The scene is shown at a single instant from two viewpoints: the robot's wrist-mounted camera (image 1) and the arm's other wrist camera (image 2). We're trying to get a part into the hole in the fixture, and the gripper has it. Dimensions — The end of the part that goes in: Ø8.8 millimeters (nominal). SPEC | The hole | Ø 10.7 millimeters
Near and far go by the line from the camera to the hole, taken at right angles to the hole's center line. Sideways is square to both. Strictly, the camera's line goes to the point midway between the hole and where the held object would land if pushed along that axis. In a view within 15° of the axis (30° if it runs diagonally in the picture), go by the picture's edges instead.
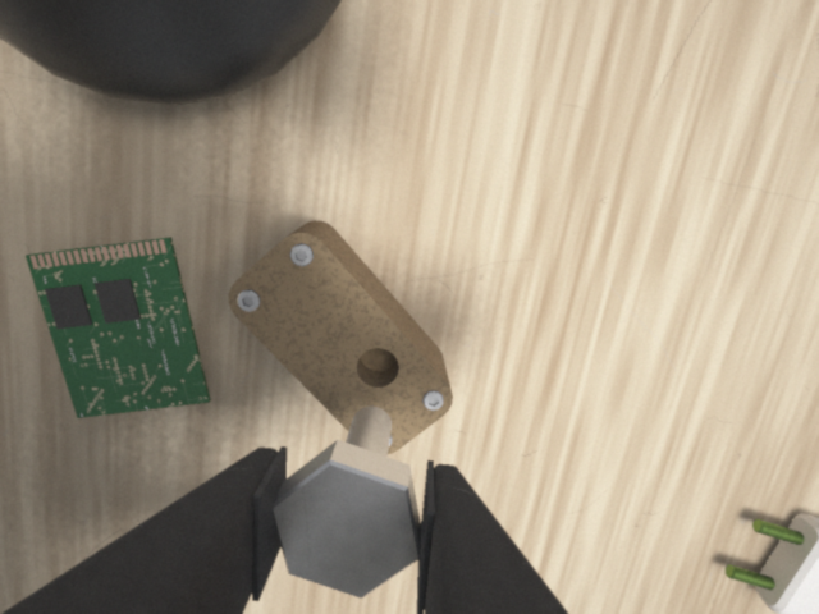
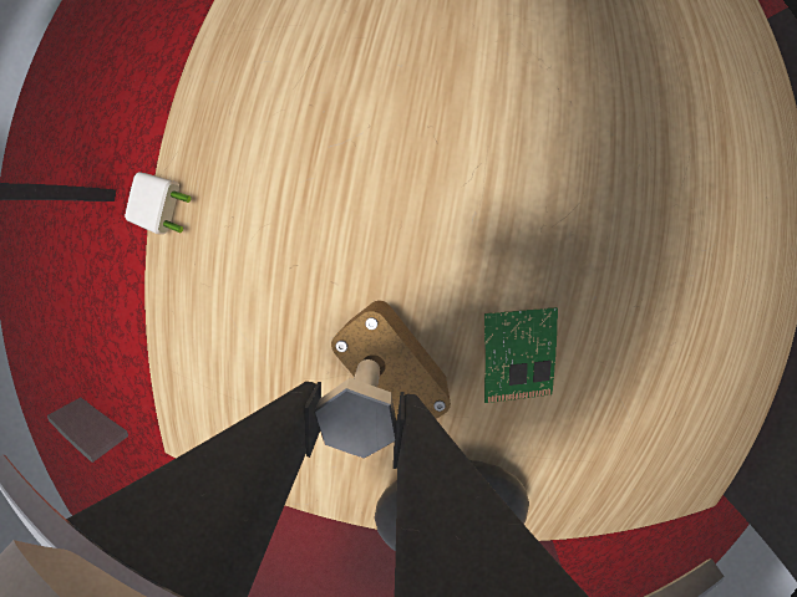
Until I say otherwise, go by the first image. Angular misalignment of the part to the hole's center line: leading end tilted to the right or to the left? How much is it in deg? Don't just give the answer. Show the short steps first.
Leading end at (371, 424)
30 mm back along its center line: (352, 506)
If it were straight, that would be at (364, 512)
The difference has a component of 12.4 px to the left
At about 6.05 px/mm, that's 12.4 / 6.05 = 2.0 mm
Its rear end leans asin(2.0 / 30) = 4° that way, so its leading end points to the right
=> Right, 4°
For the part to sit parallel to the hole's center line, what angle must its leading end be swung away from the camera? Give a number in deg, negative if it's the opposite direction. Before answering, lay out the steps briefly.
If it were straight, the part would be seen about 28° from end-on
It's seen about 27° from end-on
Its rear end leans 28 - 27 = 1° nearer to the camera, so its leading end points further from the camera
=> -1
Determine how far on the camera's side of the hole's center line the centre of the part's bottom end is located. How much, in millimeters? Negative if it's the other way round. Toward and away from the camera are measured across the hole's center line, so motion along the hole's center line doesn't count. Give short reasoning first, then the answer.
The first image: leading end at (371, 424), hole at (377, 368)
The second image: leading end at (368, 370), hole at (373, 365)
Let g be the gap along the axis, d the offset away from the first image's camera, and s the offset to the right in the first image
s ≈ -0.3 mm
In the first image it looks 12.5 mm out along the axis: 0.38 g + 0.93 d = 12.5
In the second image it looks 2.1 mm out along the axis: 0.41 g - 0.88 d + 0.23 s = 2.1
Solving: g = 18.2 mm, d = 6.0 mm
=> -6.0
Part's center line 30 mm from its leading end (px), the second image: (358, 413)
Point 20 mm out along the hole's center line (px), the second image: (365, 385)
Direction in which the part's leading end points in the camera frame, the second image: [0.04, -0.23, 0.97]
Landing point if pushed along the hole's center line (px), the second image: (375, 353)
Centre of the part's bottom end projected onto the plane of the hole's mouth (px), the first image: (374, 389)
